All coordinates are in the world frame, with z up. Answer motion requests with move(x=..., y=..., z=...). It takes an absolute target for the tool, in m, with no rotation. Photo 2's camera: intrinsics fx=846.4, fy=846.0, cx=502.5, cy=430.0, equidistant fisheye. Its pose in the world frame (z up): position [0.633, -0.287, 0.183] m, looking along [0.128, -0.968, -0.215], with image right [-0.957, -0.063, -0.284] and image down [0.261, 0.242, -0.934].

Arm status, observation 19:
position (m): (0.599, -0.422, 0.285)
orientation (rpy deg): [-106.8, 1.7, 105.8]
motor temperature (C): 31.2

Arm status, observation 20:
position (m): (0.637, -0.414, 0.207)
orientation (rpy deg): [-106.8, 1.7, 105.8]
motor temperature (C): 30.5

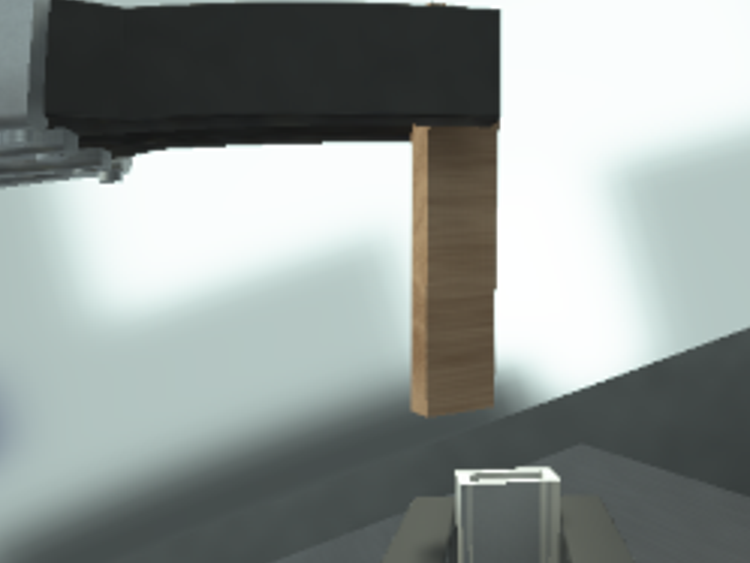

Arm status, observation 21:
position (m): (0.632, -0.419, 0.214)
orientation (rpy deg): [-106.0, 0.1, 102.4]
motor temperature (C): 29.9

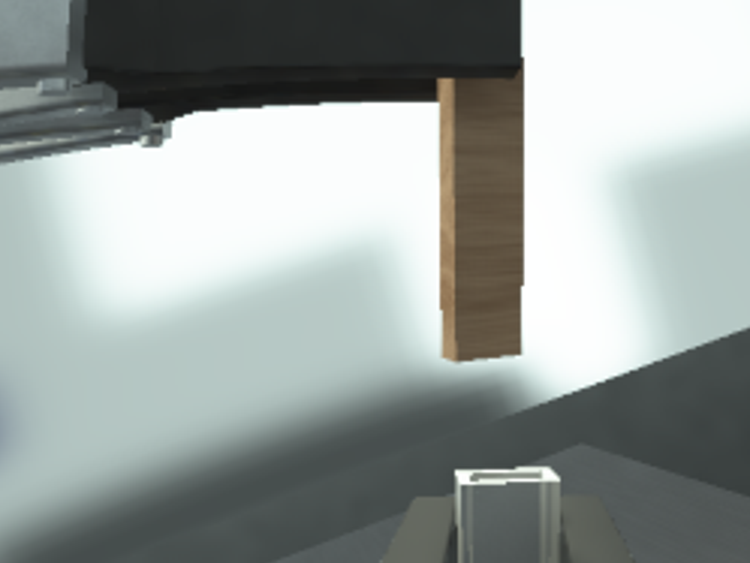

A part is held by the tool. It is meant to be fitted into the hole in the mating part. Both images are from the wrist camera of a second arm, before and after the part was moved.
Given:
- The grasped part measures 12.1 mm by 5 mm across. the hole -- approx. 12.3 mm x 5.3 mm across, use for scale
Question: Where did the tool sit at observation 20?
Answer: (0.637, -0.414, 0.207)
